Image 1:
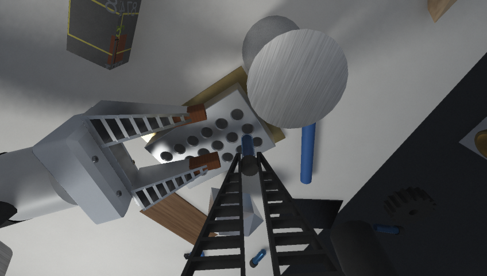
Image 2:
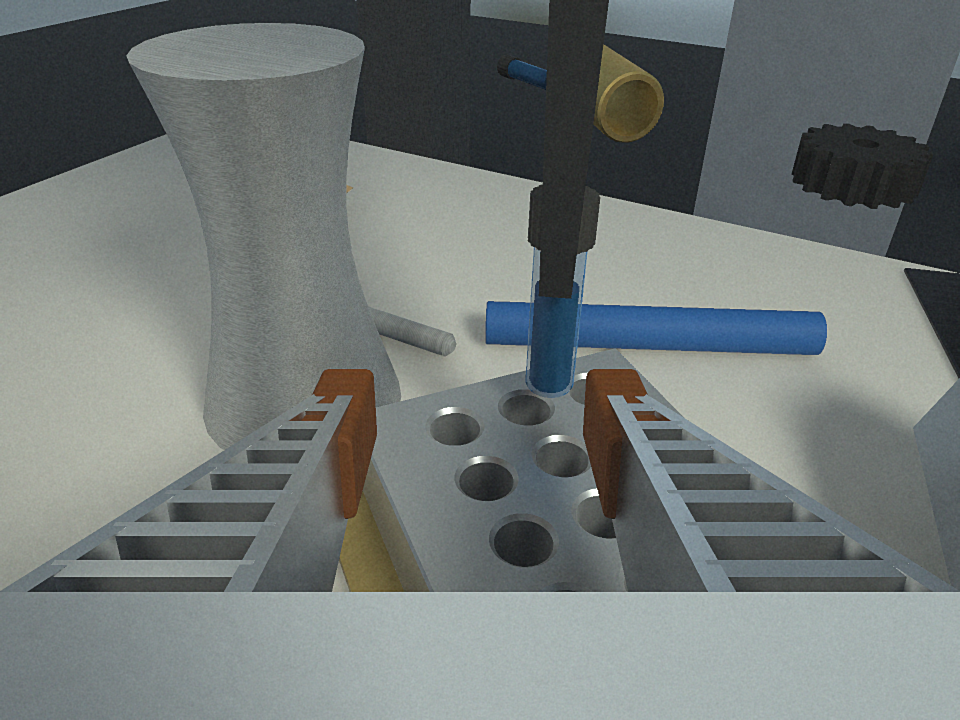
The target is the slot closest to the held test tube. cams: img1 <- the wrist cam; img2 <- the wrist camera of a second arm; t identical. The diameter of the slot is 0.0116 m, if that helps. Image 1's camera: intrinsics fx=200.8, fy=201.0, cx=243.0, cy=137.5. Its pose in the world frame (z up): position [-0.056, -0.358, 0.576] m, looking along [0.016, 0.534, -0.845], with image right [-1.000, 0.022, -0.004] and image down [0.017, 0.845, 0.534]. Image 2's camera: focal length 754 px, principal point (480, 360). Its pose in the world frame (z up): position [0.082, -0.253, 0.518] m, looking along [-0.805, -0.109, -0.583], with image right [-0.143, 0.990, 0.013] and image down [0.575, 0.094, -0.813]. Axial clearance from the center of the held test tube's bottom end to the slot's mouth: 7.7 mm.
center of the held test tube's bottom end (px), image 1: (246, 137)
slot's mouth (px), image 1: (247, 129)
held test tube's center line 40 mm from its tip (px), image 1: (249, 164)
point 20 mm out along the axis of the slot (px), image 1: (247, 140)
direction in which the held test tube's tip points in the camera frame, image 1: [-0.04, -0.53, 0.85]
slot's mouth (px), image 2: (526, 406)
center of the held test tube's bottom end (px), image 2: (549, 385)
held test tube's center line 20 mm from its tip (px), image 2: (555, 309)
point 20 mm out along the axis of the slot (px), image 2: (530, 336)
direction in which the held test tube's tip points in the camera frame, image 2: [-0.02, 0.84, 0.55]
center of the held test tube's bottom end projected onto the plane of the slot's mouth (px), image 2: (546, 411)
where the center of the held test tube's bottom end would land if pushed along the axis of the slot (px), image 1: (246, 133)
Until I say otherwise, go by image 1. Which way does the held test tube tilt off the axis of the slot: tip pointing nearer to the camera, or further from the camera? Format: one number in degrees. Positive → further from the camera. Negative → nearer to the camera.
0
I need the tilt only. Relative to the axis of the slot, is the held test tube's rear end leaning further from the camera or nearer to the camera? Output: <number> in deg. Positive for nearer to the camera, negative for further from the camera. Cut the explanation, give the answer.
0
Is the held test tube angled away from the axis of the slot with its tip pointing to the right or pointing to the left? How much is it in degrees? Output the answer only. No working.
left, 2°
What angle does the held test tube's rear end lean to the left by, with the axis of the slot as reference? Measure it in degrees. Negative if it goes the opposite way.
-2
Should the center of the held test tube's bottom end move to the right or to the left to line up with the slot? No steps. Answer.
right
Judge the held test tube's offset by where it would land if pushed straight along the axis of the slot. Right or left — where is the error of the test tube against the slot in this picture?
Left
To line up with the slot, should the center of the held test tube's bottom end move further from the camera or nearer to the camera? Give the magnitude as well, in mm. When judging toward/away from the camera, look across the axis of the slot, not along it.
nearer, 5 mm
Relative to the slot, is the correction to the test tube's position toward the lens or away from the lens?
Toward the lens
